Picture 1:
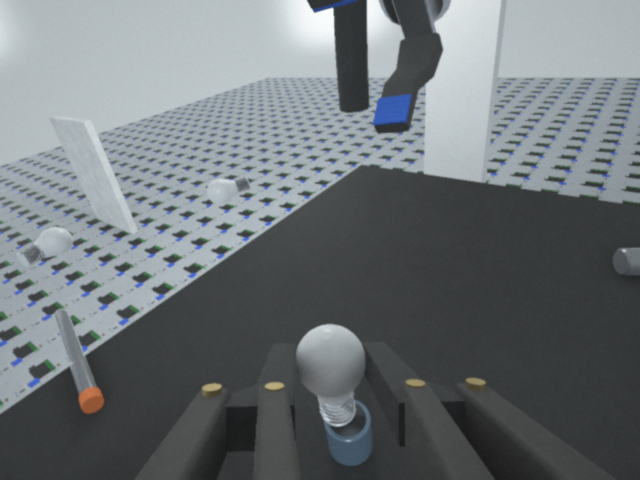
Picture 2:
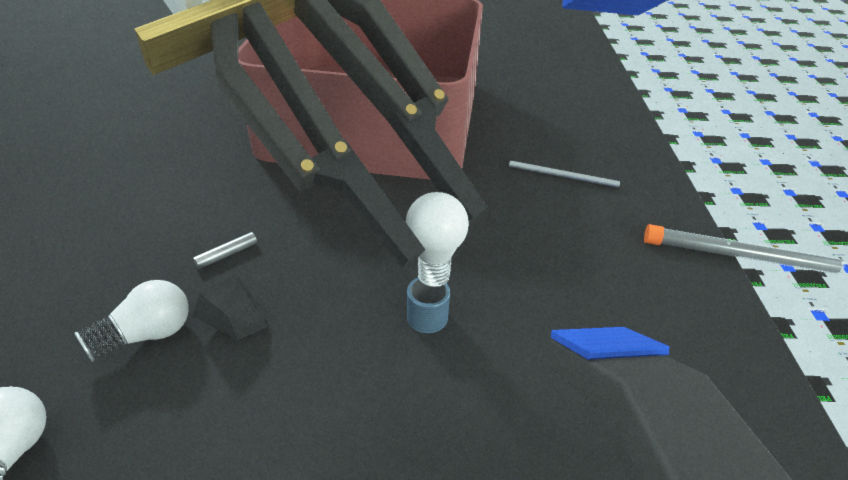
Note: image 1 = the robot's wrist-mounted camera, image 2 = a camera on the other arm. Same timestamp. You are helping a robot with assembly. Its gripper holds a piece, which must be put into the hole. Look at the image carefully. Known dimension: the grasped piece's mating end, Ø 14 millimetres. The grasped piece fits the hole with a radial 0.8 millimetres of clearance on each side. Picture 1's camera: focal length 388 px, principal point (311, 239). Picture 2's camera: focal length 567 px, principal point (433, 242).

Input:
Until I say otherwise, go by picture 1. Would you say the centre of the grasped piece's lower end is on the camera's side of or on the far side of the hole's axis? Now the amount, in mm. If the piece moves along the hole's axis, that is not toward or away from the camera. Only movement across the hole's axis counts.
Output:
camera's side, 0.5 mm
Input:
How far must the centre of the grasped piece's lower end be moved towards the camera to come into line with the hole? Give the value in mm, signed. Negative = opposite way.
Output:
-0.5
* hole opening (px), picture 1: (347, 418)
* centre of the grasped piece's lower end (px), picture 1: (338, 411)
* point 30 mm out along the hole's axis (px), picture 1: (340, 369)
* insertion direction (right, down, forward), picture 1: [0.13, 0.84, 0.53]
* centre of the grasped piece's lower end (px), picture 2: (433, 276)
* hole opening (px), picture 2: (428, 290)
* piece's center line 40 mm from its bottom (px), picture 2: (438, 203)
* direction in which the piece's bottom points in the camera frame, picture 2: [-0.04, 0.74, 0.67]
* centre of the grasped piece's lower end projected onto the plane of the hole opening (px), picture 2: (433, 286)
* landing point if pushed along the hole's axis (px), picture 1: (339, 420)
